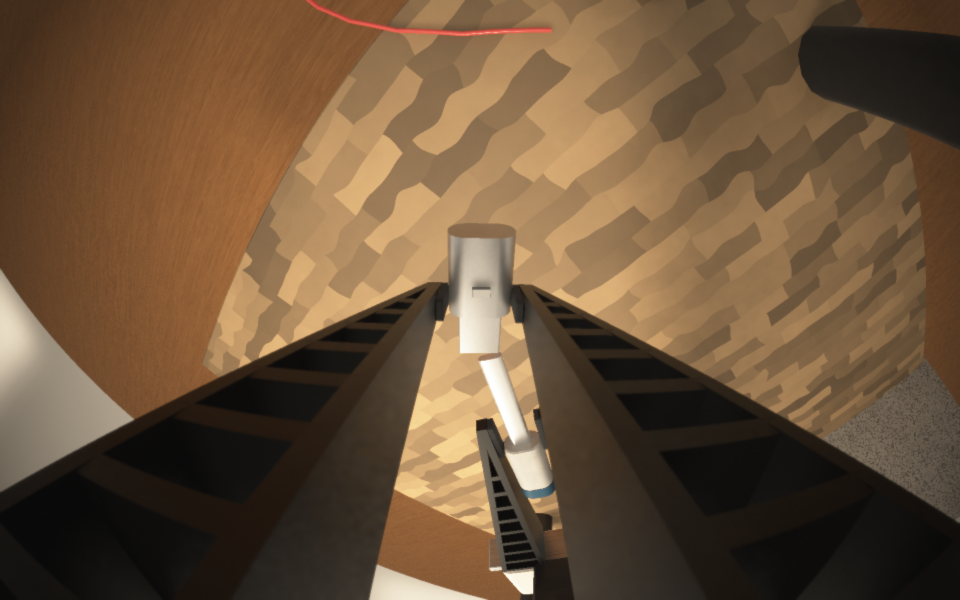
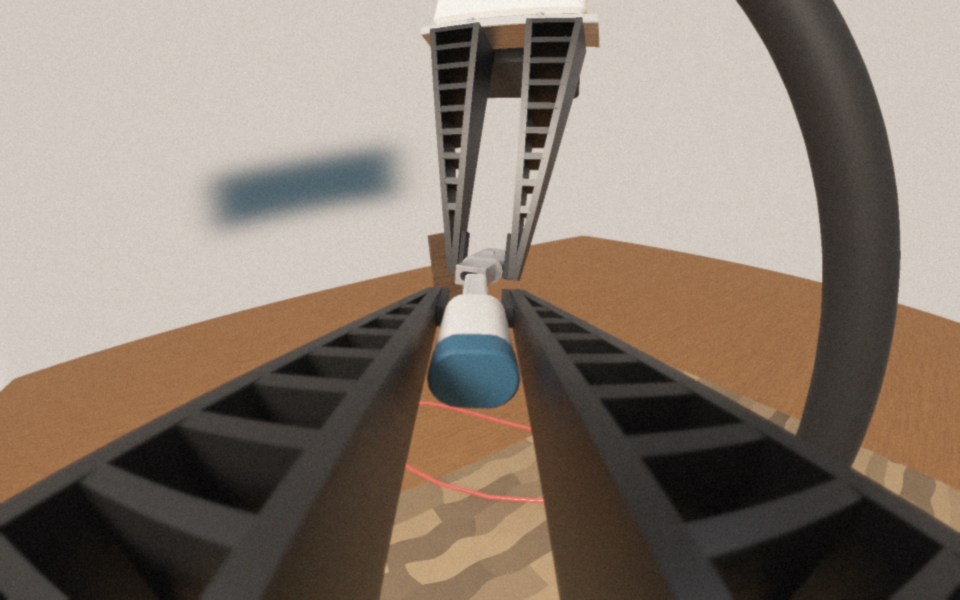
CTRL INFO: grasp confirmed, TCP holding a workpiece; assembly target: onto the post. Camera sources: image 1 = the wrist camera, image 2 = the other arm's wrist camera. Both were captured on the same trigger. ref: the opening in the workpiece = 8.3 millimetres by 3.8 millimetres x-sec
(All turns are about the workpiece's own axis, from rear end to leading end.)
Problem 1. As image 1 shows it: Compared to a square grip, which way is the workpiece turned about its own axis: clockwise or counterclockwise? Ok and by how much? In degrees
Counterclockwise, 3 deg
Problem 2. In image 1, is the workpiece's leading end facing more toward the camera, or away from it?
Away
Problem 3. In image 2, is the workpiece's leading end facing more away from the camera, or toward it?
Toward
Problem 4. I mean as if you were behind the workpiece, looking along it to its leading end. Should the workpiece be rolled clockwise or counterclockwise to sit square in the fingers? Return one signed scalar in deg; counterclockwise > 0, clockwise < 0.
-3
